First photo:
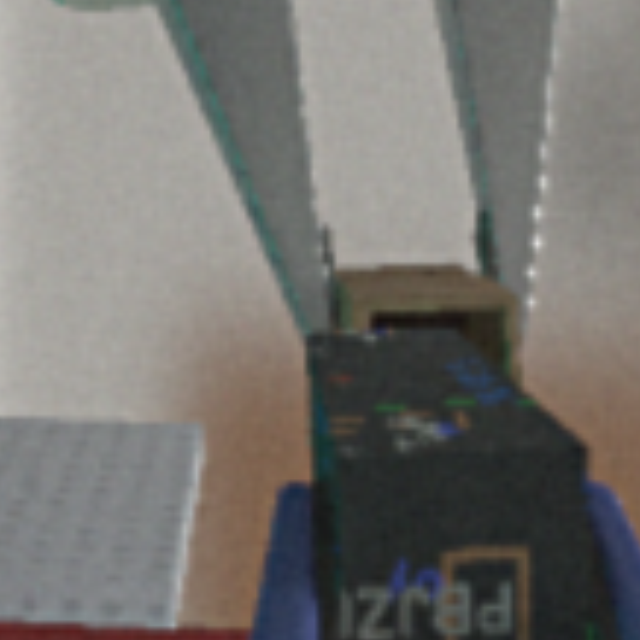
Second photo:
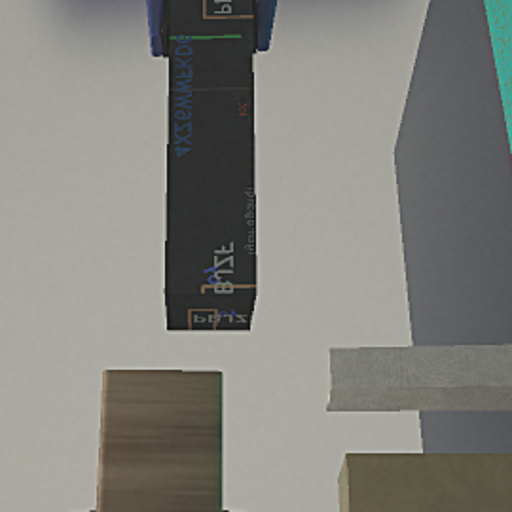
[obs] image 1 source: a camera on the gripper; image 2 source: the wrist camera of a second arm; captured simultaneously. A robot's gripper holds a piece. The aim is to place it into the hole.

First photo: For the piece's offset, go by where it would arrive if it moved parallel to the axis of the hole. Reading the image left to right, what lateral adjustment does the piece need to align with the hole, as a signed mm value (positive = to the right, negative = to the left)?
+11.0 mm
